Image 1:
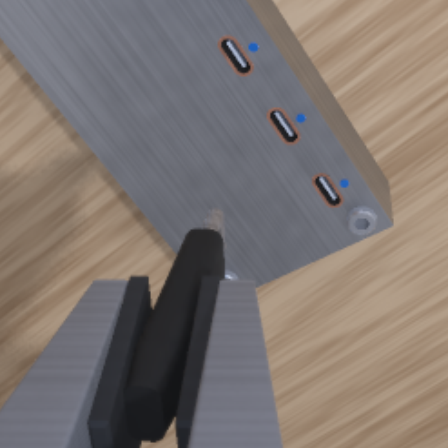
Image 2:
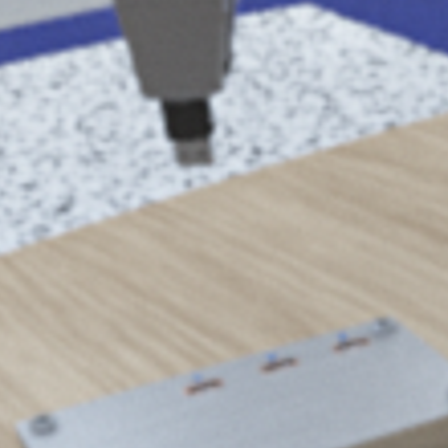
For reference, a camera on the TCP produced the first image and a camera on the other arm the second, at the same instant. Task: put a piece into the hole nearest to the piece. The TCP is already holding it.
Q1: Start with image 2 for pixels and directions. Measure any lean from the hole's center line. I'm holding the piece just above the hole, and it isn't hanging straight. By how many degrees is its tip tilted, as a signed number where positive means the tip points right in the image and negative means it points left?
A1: 4°

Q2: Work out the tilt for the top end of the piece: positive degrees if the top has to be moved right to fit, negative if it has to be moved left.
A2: +4°

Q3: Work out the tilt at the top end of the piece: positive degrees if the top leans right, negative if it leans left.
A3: -4°

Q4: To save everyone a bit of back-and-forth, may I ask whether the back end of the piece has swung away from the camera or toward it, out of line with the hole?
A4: Toward

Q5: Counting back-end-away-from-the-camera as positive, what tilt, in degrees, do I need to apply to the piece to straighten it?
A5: 6 degrees

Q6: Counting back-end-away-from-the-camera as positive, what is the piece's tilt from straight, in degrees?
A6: -6 degrees

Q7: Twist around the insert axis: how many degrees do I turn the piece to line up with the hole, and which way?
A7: 30°, counterclockwise

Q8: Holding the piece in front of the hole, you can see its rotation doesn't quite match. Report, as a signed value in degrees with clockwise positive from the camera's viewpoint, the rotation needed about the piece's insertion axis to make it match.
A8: -30 degrees

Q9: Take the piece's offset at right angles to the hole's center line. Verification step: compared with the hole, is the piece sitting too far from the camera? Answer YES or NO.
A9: YES

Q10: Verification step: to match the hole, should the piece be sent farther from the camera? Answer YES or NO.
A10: NO

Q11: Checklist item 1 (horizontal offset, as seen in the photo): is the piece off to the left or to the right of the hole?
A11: Right

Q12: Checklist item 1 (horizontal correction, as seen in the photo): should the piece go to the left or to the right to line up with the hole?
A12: Left

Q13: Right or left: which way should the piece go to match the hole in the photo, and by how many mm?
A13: Left, 3.6 mm
